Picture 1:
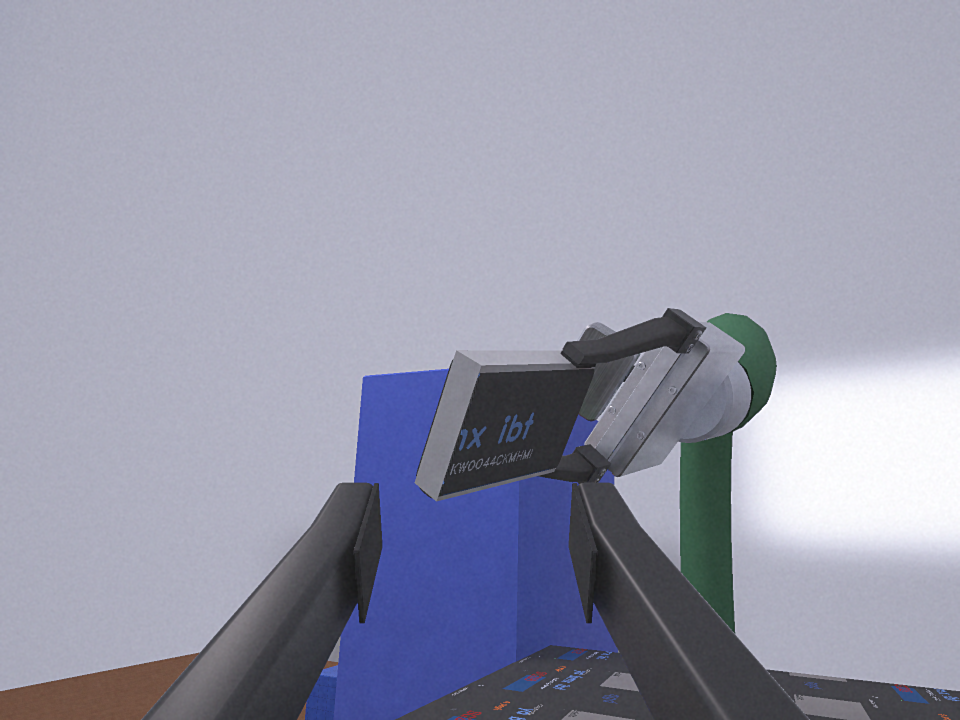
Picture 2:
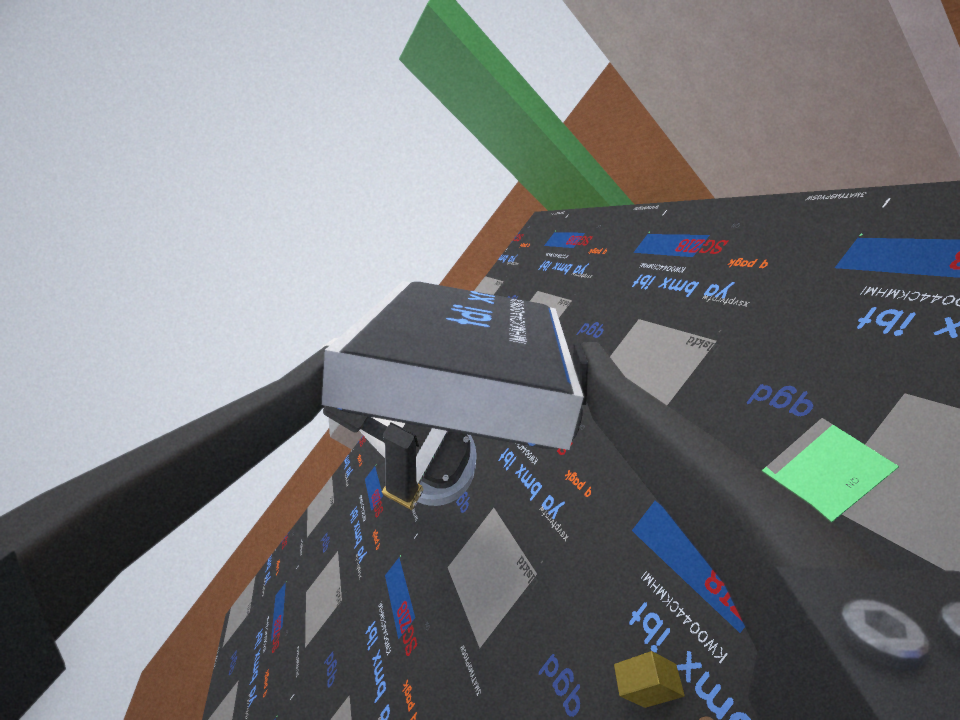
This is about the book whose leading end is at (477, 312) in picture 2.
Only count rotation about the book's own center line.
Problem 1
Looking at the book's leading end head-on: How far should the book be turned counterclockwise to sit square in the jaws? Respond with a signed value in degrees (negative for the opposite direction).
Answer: -12
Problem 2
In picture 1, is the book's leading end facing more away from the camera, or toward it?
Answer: Toward
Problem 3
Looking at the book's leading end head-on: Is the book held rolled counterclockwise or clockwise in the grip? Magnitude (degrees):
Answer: Counterclockwise, 12°
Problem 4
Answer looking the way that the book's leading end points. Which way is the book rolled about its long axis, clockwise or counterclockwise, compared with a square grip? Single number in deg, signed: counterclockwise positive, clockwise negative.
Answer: -12
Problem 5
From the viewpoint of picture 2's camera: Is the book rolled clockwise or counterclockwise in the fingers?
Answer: Clockwise
